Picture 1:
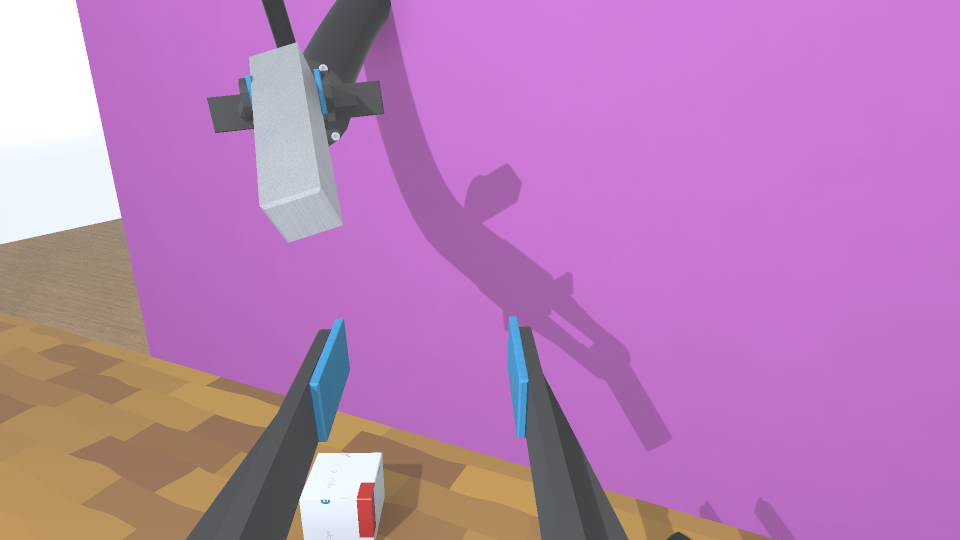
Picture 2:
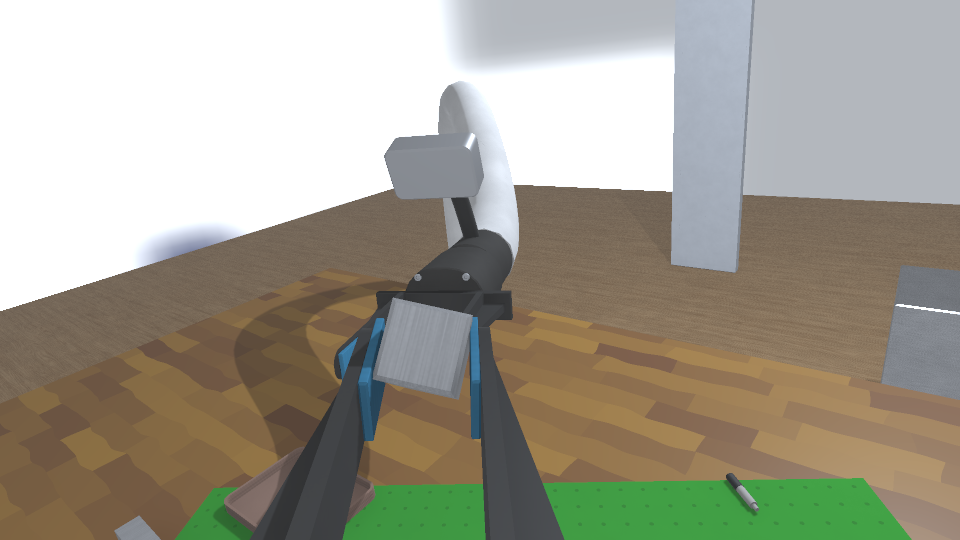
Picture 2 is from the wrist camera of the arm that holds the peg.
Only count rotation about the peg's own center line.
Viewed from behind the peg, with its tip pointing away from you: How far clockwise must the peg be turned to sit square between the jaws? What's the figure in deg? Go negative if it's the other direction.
-13.3
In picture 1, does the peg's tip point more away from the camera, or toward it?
toward
